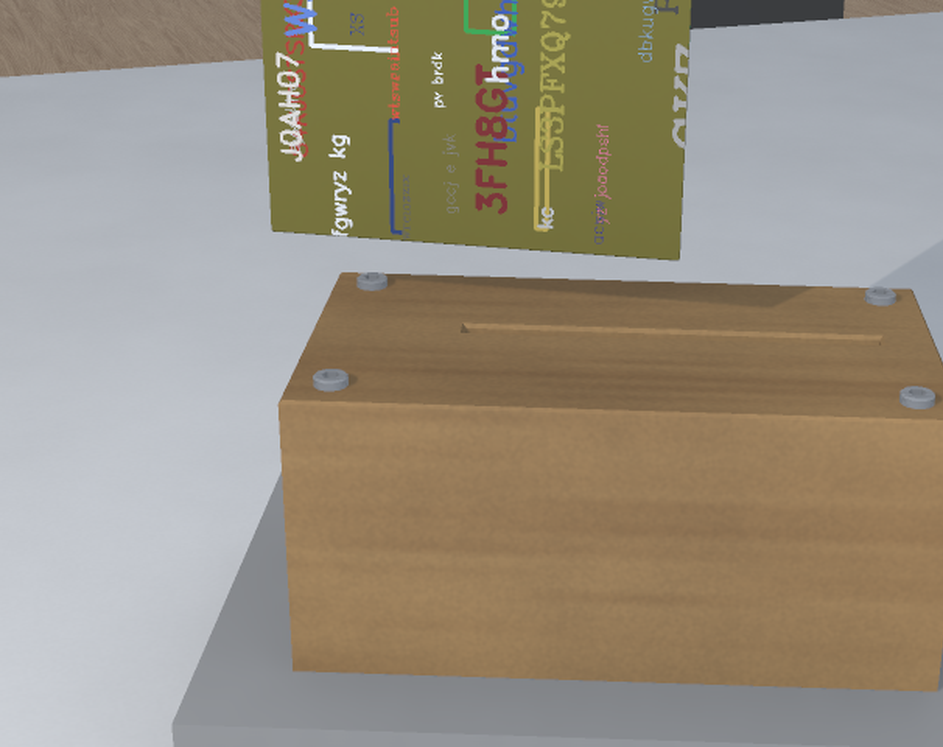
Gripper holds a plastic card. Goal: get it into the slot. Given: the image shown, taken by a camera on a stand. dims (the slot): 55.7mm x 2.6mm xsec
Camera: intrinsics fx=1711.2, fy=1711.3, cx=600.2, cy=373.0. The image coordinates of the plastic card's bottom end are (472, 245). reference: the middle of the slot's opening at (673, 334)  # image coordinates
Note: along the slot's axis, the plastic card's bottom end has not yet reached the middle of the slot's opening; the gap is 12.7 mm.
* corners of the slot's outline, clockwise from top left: (466, 324), (880, 336), (882, 344), (464, 331)
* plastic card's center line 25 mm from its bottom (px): (472, 53)
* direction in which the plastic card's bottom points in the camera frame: [-0.03, 0.93, 0.37]
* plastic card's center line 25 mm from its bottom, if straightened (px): (471, 54)
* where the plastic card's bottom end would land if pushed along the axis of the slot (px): (473, 335)
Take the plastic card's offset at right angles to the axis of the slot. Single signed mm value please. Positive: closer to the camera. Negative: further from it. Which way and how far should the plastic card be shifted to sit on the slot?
-1.9
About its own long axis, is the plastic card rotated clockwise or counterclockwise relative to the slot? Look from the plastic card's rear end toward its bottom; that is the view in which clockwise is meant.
clockwise
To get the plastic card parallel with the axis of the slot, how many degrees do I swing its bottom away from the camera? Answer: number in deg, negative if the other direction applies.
1
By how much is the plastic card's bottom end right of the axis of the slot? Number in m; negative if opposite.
-0.0266
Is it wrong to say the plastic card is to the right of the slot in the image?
Yes
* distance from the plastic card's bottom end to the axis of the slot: 0.0267 m
